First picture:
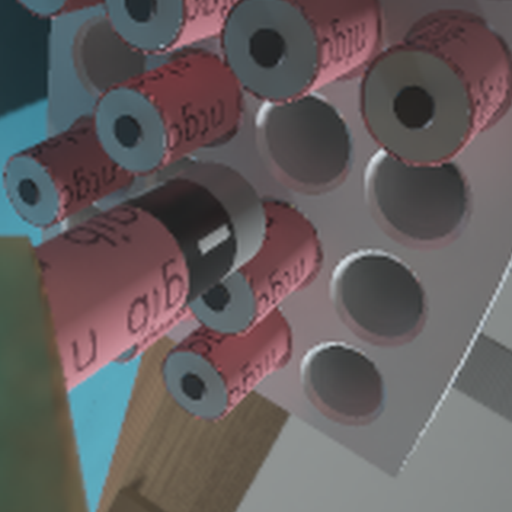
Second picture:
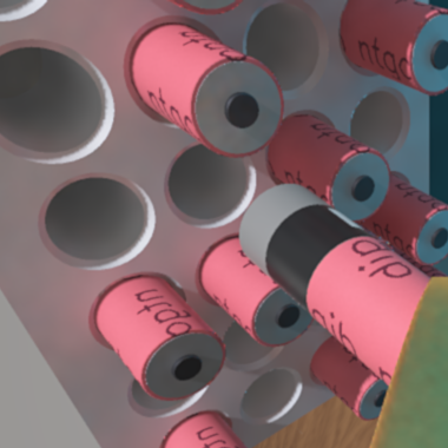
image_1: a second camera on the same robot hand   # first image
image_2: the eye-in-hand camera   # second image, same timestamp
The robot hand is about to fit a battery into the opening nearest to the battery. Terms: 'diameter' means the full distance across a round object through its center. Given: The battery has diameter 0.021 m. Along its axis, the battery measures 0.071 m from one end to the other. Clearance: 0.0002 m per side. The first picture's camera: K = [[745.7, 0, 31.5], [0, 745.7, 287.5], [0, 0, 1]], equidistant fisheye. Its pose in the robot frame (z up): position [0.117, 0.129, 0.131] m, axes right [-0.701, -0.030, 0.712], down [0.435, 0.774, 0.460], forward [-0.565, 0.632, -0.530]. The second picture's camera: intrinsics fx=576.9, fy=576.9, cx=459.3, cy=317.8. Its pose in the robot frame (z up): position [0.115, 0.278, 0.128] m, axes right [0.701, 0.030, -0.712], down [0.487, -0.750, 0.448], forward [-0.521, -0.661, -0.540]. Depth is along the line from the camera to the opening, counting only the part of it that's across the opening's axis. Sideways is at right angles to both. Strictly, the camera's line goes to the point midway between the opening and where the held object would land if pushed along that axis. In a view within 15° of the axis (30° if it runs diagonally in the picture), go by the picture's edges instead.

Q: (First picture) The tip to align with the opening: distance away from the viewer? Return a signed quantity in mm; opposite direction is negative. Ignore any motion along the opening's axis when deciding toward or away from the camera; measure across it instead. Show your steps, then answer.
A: The first picture: tip at [218, 214], opening at [303, 142]
The second picture: tip at [281, 225], opening at [212, 184]
Let g be the gap along the axis, d the offset away from the first picture's camera, and s the offset downward in the first picture
s ≈ 2.3 mm
In the first picture it looks 21.2 mm out along the axis: 0.53 g + 0.85 d - 0.01 s = 21.2
In the second picture it looks 16.4 mm out along the axis: 0.54 g - 0.28 d - 0.79 s = 16.4
Solving: g = 35.3 mm, d = 3.0 mm
Answer: -3.0
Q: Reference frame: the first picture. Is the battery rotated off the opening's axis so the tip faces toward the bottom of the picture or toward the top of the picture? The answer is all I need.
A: Down
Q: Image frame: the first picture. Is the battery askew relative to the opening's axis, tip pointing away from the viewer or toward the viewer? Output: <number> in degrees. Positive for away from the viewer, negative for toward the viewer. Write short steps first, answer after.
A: Tip at [218, 214]
30 mm back along its center line: [122, 273]
If it were straight, that would be at [121, 281]
The difference has a component of 4.8 px toward the viewer
At about 3.96 px/mm, that's 4.8 / 3.96 = 1.2 mm
Its back end leans asin(1.2 / 30) = 2° that way, so its tip points away from the viewer
Answer: 2
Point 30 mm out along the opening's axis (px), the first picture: [235, 187]
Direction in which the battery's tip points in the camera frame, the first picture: [0.70, -0.39, 0.60]
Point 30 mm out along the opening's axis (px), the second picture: [272, 230]
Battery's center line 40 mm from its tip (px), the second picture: [392, 316]
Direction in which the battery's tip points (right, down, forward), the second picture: [-0.70, -0.52, 0.48]
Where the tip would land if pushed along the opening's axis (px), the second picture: [208, 171]
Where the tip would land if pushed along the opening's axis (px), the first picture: [300, 157]
